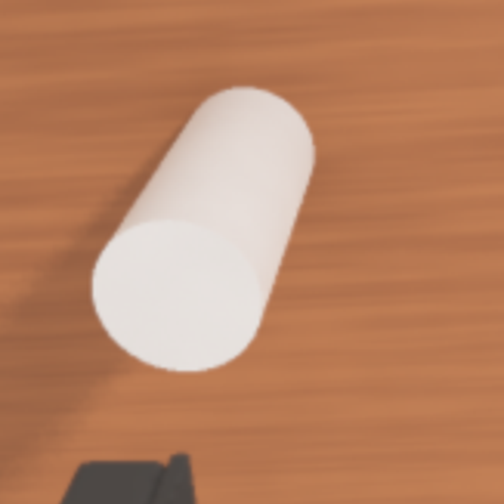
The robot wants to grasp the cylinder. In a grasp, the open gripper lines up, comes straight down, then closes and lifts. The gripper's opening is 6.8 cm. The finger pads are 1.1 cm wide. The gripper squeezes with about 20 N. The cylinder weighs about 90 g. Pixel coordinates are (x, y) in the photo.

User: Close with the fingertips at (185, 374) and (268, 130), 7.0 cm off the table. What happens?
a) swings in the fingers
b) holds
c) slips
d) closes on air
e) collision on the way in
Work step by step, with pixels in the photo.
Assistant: Way in: clear.
The fingers overlap it by 2.4 cm from their tips.
Width at the pads: 3.6 cm
Once gripped, the pads press on it about 5° from head-on.
Weight: about 90 g
Center of mass: (218, 214), 0.6 cm horizontally from the middle of where it's gripped
The pads can hold that.
Answer: b
